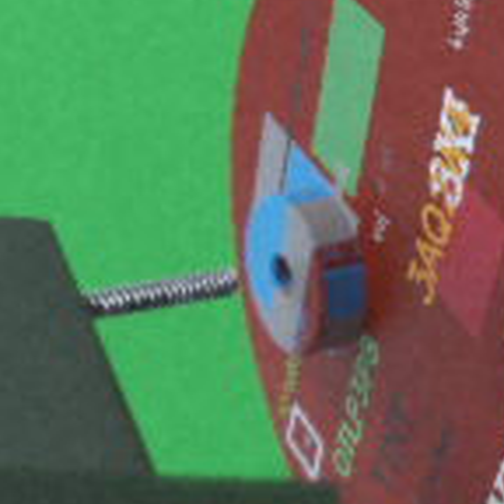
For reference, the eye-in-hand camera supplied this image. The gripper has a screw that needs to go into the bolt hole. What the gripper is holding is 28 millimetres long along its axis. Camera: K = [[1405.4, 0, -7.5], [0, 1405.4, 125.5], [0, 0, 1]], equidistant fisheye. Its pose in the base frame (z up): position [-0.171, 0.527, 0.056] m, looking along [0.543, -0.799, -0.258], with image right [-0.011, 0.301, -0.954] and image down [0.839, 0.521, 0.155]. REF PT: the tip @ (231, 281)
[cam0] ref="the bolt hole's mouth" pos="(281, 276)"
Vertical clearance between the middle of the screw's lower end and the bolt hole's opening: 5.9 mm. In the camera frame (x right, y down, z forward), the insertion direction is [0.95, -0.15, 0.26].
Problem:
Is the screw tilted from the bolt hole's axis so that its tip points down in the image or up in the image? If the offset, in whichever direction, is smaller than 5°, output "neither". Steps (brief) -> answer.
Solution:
Tip at (231, 281)
10 mm back along its center line: (139, 298)
If it were straight, that would be at (137, 301)
The difference has a component of 3.2 px up in the image
At about 10.42 px/mm, that's 3.2 / 10.42 = 0.3 mm
Its back end leans asin(0.3 / 10) = 2° that way, so its tip points down in the image
Final answer: neither
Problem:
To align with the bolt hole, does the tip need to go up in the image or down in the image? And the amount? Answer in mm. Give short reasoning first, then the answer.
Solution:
Tip at (231, 281), bolt hole at (281, 276)
Gap along the axis ≈ 5.9 mm
Pushed straight in, it lands at (284, 270)
Its miss has a component of 5.5 px up in the image
Scale that way ≈ 9.97 px/mm
Offset = 5.5 / 9.97 = 0.6 mm
Final answer: down, 0.6 mm
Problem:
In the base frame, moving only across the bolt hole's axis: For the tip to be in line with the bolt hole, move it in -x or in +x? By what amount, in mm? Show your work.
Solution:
Move down in the image ≈ 0.5 mm, along [0.73, 0.68, 0.00]
Move away from the camera ≈ 1.0 mm, along [0.68, -0.73, 0.00]
x: 0.5 × 0.73 + 1.0 × 0.68 = 1.0 mm
Final answer: +x, 1.0 mm
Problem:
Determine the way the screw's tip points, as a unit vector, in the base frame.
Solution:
[0.06, -0.02, -1.00]
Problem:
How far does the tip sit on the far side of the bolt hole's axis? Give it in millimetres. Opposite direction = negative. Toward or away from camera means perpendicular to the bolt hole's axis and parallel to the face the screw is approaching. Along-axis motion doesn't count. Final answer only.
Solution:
-1.0
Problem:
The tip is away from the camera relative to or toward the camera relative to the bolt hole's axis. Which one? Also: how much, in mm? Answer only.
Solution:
toward, 1.0 mm
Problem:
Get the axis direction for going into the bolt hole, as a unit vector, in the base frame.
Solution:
[0.00, 0.00, -1.00]
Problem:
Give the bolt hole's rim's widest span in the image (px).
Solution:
43 px
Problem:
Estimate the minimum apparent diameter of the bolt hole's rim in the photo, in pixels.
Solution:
18 px
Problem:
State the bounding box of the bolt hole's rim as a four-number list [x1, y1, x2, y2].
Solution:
[271, 255, 291, 297]
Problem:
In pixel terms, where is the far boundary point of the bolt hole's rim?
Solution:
(272, 278)
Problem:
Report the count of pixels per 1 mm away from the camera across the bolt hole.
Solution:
4.3
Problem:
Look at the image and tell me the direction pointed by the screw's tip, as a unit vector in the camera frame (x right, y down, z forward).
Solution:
[0.95, -0.11, 0.30]
